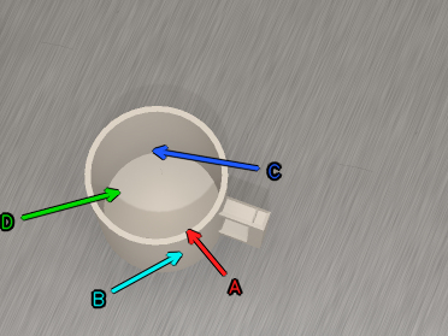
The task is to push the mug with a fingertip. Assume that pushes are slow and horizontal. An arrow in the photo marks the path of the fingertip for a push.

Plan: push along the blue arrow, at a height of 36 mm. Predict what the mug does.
It slides, and turns counterclockwise by about 40° (seen from above).
